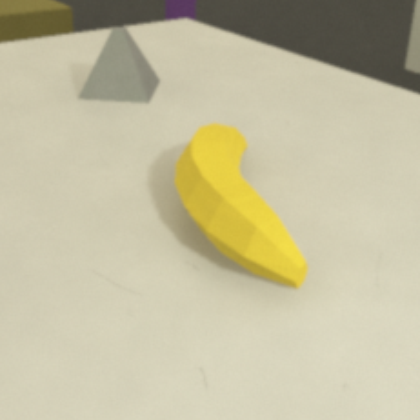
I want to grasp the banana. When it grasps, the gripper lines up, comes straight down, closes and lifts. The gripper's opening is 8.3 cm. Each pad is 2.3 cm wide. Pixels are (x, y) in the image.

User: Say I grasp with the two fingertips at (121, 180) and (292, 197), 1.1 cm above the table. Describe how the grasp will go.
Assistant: It's held firmly, and lifts cleanly.
